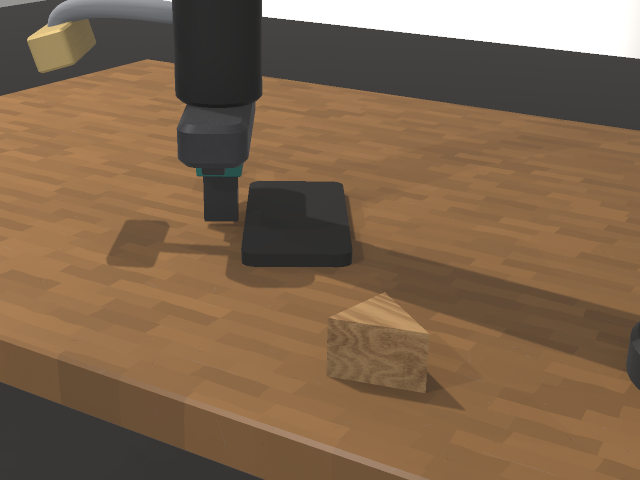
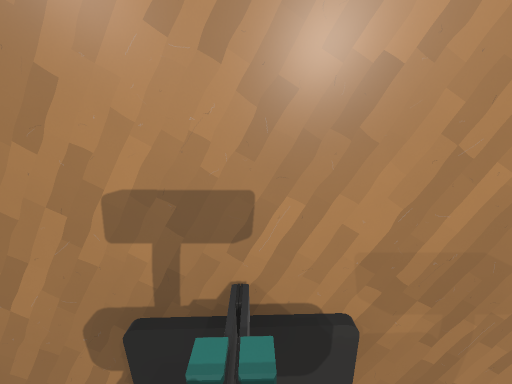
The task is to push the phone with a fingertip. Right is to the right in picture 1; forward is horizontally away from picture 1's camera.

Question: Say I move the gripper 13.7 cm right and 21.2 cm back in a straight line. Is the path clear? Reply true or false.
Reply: false
